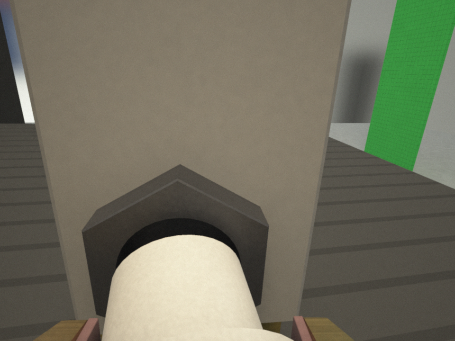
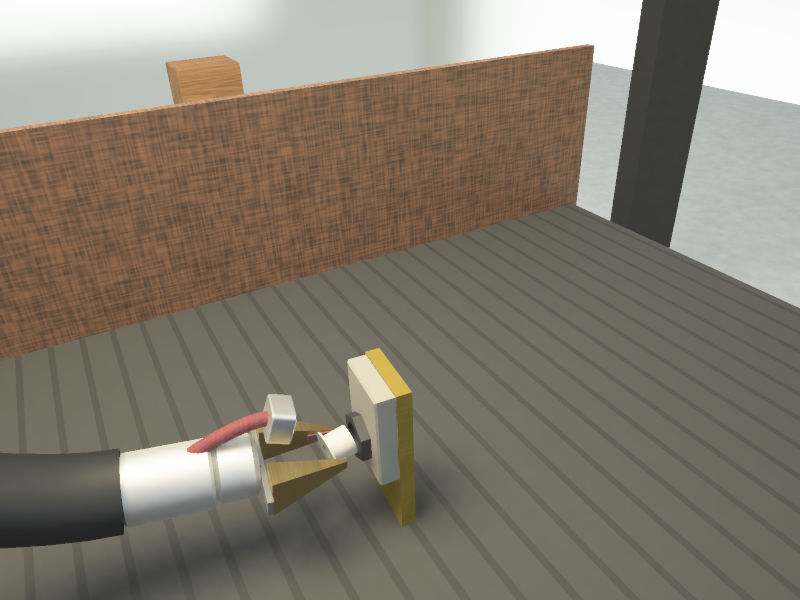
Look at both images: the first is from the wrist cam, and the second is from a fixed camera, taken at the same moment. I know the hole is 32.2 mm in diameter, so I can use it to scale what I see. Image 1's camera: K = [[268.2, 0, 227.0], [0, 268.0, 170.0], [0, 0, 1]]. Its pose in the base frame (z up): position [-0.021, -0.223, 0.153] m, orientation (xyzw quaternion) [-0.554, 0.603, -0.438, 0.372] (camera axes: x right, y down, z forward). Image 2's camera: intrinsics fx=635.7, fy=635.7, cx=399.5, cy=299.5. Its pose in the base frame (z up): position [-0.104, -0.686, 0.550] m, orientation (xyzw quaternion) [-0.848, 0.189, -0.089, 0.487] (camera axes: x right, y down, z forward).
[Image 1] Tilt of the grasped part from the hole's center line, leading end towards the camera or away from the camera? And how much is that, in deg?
8 degrees towards
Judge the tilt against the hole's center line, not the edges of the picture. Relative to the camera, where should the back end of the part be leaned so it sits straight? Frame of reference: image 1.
Toward the camera
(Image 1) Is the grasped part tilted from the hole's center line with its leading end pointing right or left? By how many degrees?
8 degrees left
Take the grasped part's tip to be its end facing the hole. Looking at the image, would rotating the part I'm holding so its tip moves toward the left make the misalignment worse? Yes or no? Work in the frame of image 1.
Yes
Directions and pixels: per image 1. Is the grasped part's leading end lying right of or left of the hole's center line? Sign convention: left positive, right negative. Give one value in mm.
-0.1
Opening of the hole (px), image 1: (180, 272)
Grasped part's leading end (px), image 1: (179, 283)
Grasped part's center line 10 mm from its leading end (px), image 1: (183, 322)
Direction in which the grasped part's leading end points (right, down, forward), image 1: [-0.23, -0.48, 0.85]
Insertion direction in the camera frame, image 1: [-0.11, -0.34, 0.93]
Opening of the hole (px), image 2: (353, 437)
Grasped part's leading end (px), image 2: (349, 438)
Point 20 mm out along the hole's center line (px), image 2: (334, 443)
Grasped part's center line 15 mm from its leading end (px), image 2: (336, 446)
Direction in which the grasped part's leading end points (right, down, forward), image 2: [0.84, -0.42, 0.35]
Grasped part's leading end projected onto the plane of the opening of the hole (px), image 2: (353, 437)
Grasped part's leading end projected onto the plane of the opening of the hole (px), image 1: (180, 271)
